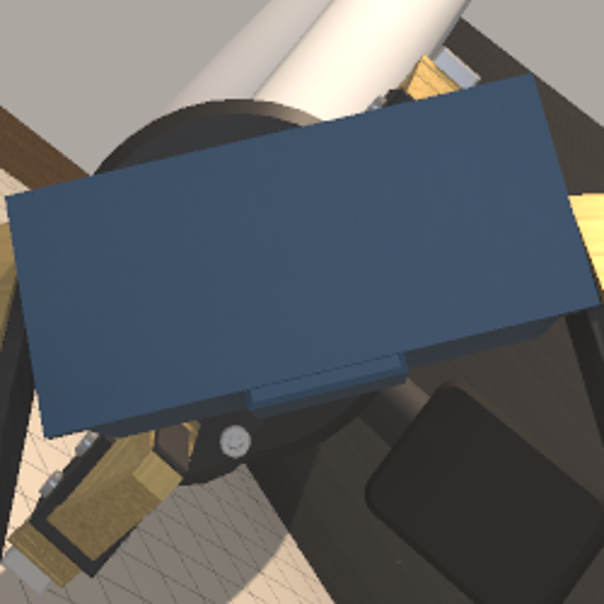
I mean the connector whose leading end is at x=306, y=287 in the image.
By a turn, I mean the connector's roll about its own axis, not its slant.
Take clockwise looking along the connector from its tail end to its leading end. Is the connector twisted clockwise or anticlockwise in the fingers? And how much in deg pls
anticlockwise, 10°
